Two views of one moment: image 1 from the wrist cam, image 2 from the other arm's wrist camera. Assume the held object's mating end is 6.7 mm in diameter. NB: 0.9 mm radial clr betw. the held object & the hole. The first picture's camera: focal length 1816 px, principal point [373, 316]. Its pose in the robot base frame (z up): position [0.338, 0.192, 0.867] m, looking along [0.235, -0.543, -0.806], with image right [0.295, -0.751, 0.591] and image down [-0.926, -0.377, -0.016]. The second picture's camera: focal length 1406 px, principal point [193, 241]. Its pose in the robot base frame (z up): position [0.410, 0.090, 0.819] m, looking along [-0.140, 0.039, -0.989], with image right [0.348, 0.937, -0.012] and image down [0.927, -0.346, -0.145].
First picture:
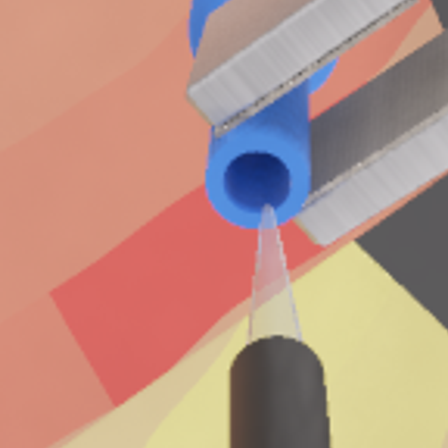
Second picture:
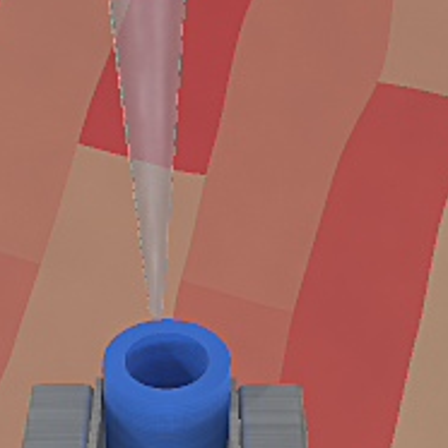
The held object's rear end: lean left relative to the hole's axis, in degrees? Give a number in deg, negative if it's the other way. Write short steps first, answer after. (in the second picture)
Tip at [156, 311]
30 mm back along its center line: [148, 42]
If it were straight, that would be at [153, 34]
The difference has a component of 5.1 px left
At about 12.09 px/mm, that's 5.1 / 12.09 = 0.4 mm
Its rear end leans asin(0.4 / 30) = 1° that way, so its tip points right
=> 1
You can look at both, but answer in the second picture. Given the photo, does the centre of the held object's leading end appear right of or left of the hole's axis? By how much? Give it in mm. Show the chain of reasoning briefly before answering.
Tip at [156, 311], hole at [166, 360]
Gap along the axis ≈ 7.2 mm
Pushed straight in, it lands at [156, 367]
Its miss has a component of 10.2 px left
Scale that way ≈ 10.08 px/mm
Offset = 10.2 / 10.08 = 1.0 mm
=> 1.0 mm left
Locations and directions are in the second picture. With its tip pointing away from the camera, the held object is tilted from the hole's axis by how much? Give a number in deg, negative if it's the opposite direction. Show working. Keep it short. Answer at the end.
If it were straight, the held object would be seen about 50° from end-on
It's seen about 48° from end-on
Its rear end leans 50 - 48 = 2° toward the camera, so its tip points away from the camera
=> 2
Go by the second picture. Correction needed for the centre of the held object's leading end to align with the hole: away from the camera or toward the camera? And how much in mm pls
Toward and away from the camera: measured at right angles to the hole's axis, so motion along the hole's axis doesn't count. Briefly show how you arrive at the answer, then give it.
The second picture: tip at [156, 311], hole at [166, 360]
The first picture: tip at [267, 210], hole at [257, 182]
Let g be the gap along the axis, d the offset away from the second picture's camera, and s the offset to the right in the second picture
s ≈ -1.0 mm
In the second picture it looks 4.7 mm out along the axis: 0.75 g + 0.67 d = 4.7
In the first picture it looks 1.4 mm across the axis (right is positive): -0.72 d - 0.69 s = 1.4
Solving: g = 7.1 mm, d = -1.0 mm
=> 1.0 mm away
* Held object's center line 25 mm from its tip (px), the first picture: [273, 311]
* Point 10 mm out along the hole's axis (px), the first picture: [255, 219]
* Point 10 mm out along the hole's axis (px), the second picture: [166, 282]
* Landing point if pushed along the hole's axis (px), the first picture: [269, 183]
